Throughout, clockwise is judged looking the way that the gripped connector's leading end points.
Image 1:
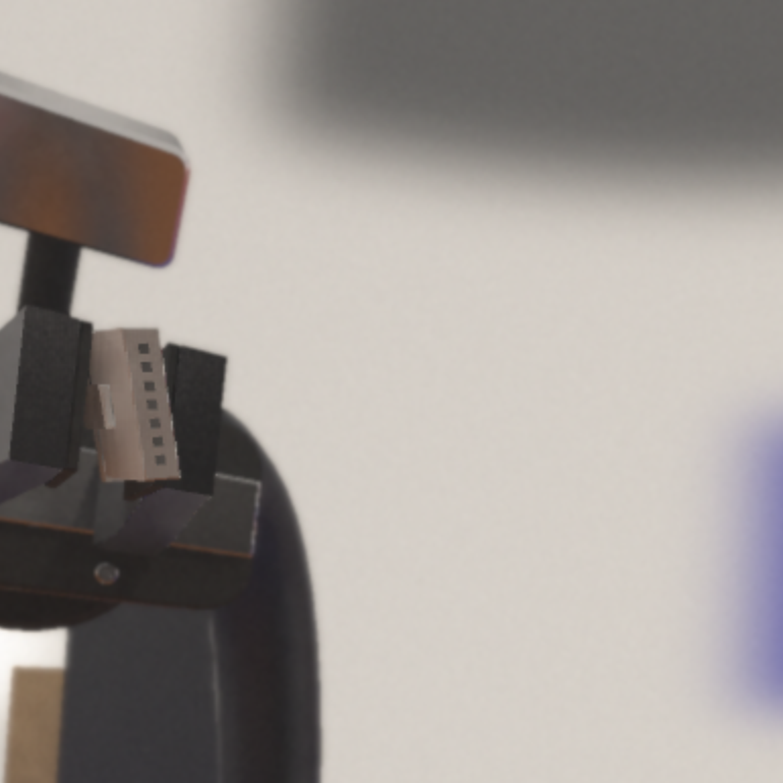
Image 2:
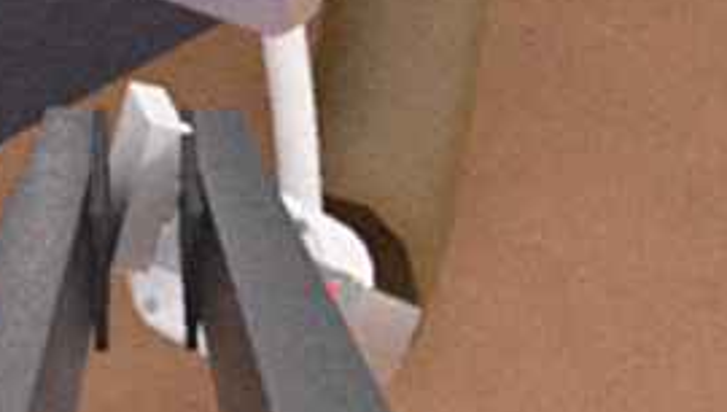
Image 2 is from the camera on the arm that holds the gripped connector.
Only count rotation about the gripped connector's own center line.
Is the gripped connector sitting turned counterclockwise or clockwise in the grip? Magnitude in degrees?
clockwise, 16°
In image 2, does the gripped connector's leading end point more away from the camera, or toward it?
away
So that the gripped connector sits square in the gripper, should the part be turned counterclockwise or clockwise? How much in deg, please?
counterclockwise, 16°
